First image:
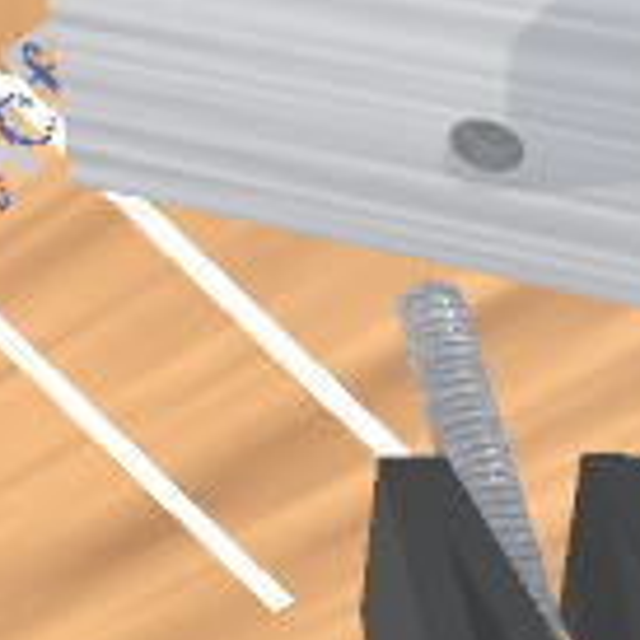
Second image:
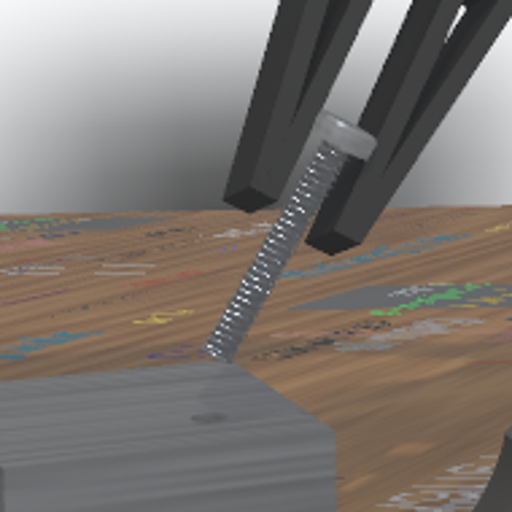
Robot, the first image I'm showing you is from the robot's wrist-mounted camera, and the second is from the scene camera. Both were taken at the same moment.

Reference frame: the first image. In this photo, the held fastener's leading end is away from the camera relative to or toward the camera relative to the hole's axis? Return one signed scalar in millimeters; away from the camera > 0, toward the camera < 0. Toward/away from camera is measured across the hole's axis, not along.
3.8

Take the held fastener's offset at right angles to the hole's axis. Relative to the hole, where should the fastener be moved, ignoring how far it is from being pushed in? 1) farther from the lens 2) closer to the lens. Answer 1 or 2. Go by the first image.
2

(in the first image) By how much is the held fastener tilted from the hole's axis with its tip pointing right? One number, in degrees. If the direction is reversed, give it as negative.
-30

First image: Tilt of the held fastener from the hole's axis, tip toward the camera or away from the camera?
away

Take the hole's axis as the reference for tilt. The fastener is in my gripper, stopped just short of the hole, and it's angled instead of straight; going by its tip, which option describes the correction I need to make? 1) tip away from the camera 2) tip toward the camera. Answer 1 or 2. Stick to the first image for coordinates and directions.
2
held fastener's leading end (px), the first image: (427, 299)
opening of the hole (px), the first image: (486, 145)
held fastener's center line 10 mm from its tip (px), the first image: (479, 477)
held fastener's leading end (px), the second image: (216, 356)
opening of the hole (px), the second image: (209, 417)
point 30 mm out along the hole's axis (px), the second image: (201, 85)
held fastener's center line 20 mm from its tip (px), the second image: (329, 158)
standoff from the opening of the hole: 6.6 mm
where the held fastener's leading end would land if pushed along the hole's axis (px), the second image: (217, 428)
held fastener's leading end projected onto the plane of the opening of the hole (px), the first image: (475, 202)

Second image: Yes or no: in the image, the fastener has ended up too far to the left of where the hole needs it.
No
